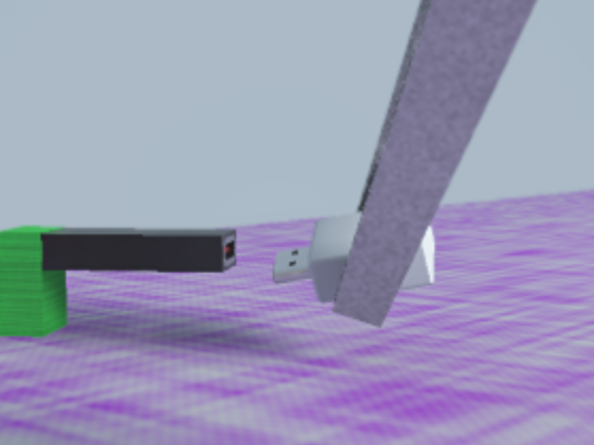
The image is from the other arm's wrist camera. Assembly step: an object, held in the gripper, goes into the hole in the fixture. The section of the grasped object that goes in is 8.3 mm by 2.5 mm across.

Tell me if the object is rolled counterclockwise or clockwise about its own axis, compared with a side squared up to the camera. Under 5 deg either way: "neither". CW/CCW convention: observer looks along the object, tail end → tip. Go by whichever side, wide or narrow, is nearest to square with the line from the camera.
counterclockwise

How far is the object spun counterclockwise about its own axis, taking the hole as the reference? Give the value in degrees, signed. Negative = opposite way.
23.0

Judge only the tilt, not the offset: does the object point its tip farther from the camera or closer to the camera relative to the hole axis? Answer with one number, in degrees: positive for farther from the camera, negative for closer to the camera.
4.4

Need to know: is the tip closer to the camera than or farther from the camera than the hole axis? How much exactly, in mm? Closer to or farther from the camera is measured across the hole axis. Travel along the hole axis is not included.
11.4 mm closer

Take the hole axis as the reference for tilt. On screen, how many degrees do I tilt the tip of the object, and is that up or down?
10.2°, up

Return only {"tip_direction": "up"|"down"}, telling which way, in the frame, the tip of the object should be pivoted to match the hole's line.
{"tip_direction": "up"}
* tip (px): (276,268)
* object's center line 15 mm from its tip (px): (365,252)
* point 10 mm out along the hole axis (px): (285,251)
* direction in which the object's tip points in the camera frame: [-0.96, 0.17, 0.24]
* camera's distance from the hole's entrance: 20.9 cm
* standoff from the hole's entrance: 10.3 mm
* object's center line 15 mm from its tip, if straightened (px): (367,269)
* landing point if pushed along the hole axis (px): (214,267)
